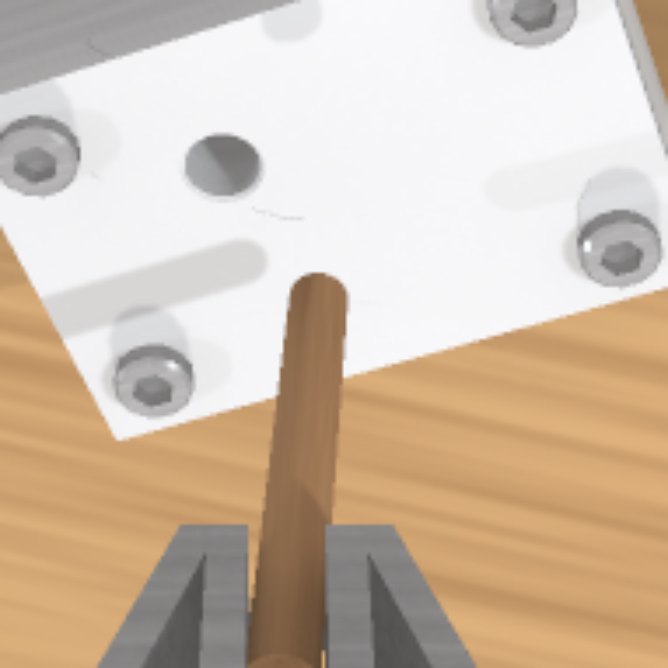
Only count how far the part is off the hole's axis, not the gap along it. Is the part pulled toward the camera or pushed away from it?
pushed

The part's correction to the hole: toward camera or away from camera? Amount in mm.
Toward camera, 6 mm.

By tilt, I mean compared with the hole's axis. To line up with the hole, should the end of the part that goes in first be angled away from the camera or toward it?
toward

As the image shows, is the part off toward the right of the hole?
Yes

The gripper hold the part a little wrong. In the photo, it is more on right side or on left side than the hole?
Right side

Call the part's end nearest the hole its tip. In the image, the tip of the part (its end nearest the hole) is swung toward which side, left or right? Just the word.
right

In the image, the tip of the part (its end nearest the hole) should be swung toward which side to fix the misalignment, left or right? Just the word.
left
